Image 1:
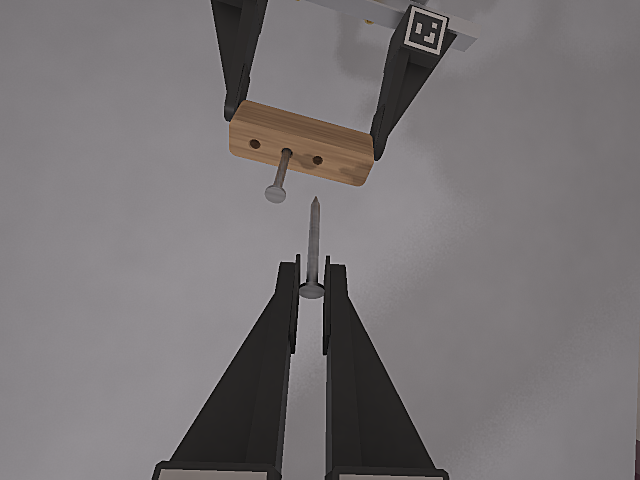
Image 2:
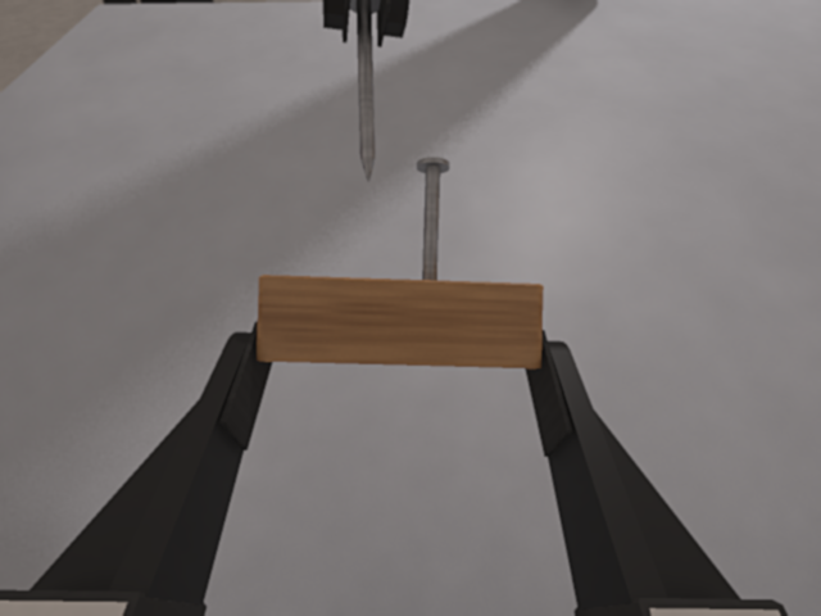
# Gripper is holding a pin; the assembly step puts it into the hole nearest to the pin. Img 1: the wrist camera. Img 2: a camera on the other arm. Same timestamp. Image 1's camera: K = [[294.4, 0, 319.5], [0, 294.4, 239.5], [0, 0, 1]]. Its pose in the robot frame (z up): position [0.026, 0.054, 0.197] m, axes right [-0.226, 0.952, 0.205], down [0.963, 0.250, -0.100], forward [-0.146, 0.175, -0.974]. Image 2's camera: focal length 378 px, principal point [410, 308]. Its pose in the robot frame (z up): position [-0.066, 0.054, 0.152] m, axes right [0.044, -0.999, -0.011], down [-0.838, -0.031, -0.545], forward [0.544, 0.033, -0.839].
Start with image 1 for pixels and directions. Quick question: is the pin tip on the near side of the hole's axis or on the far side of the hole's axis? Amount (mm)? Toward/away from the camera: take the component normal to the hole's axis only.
0 mm
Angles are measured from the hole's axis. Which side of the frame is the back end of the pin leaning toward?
Right
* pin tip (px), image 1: [315, 196]
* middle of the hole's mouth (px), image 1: [317, 161]
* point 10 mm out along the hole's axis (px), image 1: [315, 177]
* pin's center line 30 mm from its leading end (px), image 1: [312, 269]
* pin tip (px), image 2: [368, 181]
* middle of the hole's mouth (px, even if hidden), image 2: [371, 280]
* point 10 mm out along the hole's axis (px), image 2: [372, 232]
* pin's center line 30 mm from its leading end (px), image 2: [364, 33]
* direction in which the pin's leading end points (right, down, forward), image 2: [0.02, 1.00, 0.02]
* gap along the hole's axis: 20 mm
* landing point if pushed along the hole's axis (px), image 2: [365, 280]
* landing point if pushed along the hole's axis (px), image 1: [320, 161]
